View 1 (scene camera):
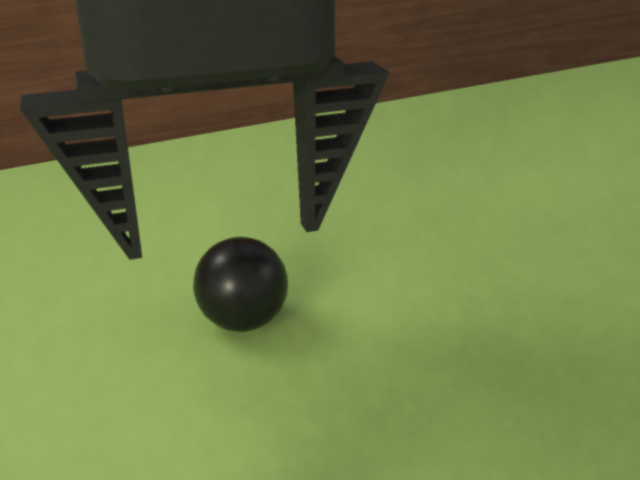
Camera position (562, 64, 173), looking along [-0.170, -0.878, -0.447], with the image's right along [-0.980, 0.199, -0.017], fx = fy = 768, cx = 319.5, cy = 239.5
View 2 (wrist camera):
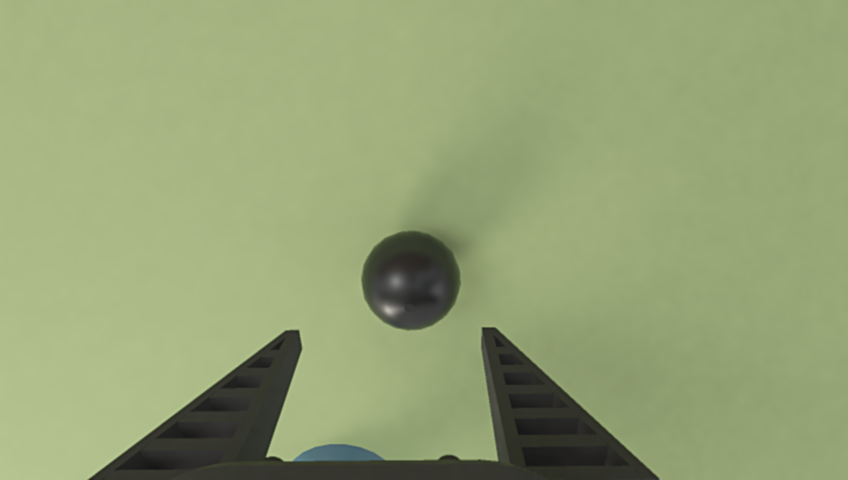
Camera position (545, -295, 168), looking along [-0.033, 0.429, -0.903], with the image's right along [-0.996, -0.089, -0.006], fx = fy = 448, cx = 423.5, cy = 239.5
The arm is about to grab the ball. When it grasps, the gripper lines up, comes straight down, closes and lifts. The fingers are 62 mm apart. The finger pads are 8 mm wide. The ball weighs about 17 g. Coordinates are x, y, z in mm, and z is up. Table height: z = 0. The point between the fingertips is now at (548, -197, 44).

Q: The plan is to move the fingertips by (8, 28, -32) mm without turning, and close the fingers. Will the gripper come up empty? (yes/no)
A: yes

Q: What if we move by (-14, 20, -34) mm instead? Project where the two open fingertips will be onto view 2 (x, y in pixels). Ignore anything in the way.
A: (355, 328) and (499, 326)

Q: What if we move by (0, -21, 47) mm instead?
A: (246, 395) and (517, 392)

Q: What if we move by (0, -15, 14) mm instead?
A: (287, 328) and (493, 325)

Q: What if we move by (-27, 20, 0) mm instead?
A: (375, 389) and (545, 387)

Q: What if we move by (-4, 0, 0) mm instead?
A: (312, 340) and (492, 337)

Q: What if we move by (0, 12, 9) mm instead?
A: (295, 384) and (479, 382)

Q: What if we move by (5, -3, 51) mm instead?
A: (226, 462) and (487, 460)
